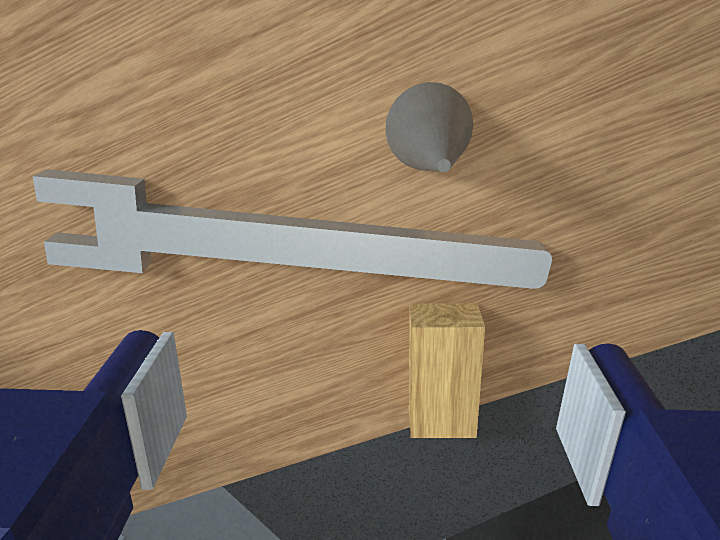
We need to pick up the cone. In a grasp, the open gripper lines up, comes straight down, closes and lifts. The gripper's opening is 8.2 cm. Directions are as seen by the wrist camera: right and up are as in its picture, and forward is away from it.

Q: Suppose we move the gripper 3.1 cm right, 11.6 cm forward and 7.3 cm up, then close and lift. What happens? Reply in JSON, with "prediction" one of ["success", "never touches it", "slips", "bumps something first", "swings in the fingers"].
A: {"prediction": "success"}

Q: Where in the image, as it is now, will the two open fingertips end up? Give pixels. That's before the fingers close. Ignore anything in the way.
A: [342, 153] and [535, 157]

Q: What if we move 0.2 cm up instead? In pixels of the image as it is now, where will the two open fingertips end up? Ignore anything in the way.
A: [181, 364] and [564, 376]

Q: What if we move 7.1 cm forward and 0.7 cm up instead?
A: [248, 315] and [486, 322]

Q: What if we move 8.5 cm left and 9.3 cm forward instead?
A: [39, 329] and [251, 335]

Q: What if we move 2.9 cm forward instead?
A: [216, 354] and [523, 363]
